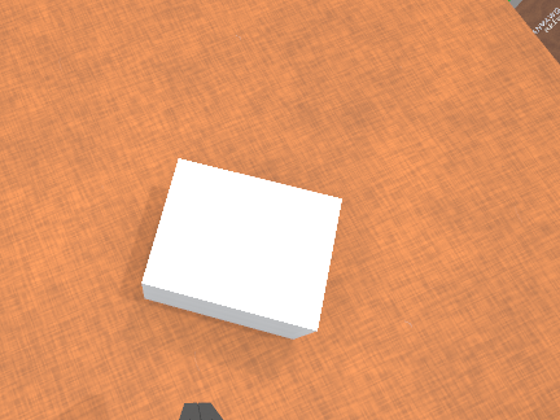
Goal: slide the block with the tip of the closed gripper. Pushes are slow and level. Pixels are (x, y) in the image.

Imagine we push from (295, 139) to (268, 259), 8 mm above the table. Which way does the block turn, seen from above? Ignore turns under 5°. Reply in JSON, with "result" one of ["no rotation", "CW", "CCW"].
{"result": "CW"}
